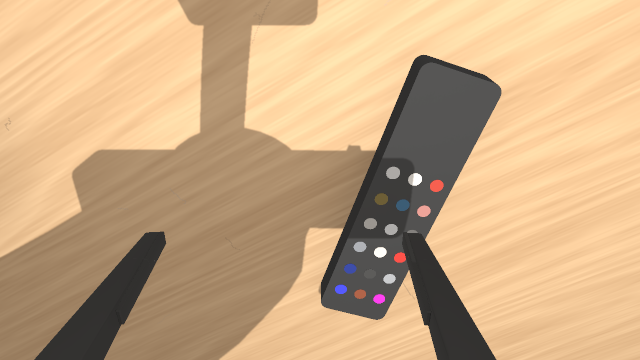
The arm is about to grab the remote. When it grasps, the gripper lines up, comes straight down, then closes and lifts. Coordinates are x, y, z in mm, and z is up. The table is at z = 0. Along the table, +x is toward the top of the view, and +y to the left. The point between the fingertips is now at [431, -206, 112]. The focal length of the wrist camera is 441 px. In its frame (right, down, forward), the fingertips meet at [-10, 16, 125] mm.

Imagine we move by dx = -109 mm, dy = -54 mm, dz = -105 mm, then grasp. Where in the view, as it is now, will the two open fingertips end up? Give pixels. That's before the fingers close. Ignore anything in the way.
[337, 285] and [447, 285]

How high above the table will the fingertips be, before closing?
7 mm

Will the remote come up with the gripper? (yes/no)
no

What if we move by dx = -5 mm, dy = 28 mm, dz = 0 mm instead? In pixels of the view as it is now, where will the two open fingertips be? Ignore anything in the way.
[71, 250] and [304, 251]

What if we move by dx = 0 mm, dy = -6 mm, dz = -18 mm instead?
[202, 204] and [412, 204]

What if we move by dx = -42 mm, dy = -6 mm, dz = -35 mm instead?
[225, 272] and [394, 273]
